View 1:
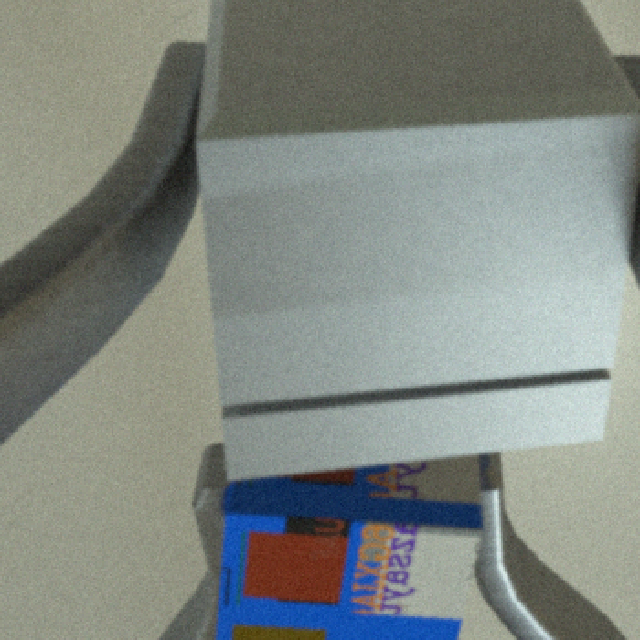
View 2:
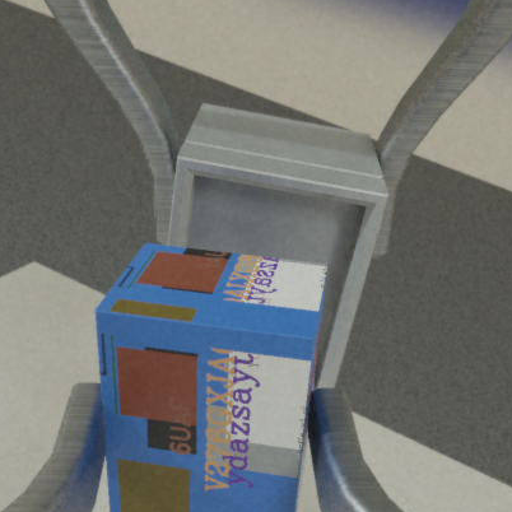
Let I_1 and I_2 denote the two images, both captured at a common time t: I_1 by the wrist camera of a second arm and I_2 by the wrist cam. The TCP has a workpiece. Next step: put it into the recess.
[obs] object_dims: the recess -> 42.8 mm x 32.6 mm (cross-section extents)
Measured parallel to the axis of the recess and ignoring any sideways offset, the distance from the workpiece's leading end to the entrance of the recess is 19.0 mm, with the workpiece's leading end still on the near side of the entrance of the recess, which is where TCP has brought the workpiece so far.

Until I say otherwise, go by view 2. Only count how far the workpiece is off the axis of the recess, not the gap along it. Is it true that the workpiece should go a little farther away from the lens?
No

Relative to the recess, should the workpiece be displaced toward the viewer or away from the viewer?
Toward the viewer

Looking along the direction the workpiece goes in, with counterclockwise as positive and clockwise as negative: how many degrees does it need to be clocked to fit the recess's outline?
-6.9°

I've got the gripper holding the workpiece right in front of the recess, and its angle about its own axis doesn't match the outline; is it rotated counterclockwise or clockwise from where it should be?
It's rotated 6.9° counterclockwise from where it should be.

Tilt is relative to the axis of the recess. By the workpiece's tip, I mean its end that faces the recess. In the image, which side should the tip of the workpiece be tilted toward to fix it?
Left

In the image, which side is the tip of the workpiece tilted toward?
Right

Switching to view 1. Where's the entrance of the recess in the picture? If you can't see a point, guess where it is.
(394, 295)

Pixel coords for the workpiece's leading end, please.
(362, 387)

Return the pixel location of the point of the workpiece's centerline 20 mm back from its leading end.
(347, 488)

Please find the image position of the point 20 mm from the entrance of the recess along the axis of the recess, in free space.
(393, 410)

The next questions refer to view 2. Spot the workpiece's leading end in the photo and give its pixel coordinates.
(231, 357)

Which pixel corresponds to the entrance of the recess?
(260, 294)

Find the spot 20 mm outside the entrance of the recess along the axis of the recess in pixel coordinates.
(255, 347)

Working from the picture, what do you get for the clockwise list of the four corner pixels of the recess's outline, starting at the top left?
(192, 177), (367, 209), (317, 394), (167, 368)

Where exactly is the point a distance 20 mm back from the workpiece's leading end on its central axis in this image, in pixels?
(206, 423)

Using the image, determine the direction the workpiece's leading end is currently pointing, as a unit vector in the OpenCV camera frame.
[0.17, -0.51, 0.84]

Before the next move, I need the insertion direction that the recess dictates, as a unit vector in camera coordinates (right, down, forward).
[0.06, -0.52, 0.85]

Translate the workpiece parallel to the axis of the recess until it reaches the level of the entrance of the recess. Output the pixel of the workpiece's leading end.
(238, 307)

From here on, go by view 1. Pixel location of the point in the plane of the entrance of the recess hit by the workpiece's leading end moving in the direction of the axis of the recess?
(362, 278)
